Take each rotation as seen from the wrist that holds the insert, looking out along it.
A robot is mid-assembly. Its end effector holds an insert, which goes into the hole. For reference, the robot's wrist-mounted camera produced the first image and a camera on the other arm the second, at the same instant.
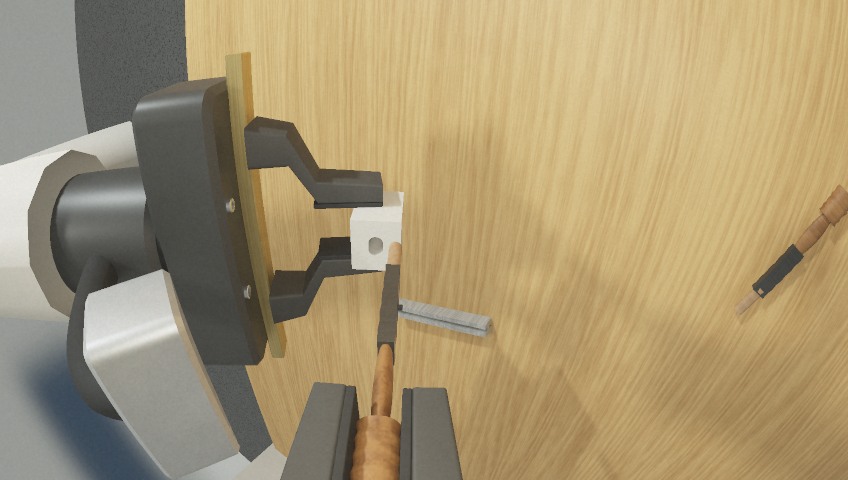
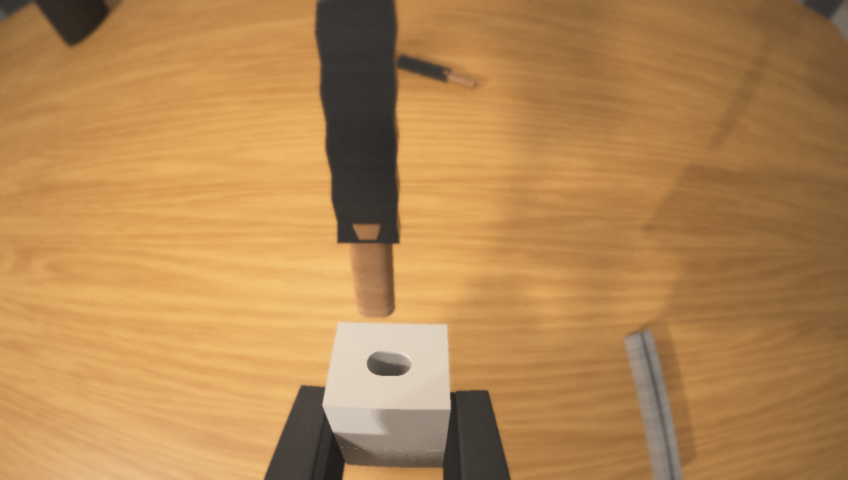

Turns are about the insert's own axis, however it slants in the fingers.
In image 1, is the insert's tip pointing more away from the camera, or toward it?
away
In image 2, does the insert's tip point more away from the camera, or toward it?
away
